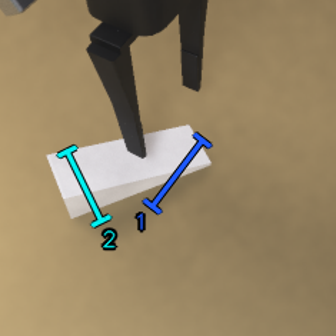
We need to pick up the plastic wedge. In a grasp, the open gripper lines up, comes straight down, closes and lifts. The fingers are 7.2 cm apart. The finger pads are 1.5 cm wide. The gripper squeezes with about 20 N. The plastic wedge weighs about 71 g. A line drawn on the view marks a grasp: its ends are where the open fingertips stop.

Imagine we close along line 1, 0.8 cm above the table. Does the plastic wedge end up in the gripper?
No
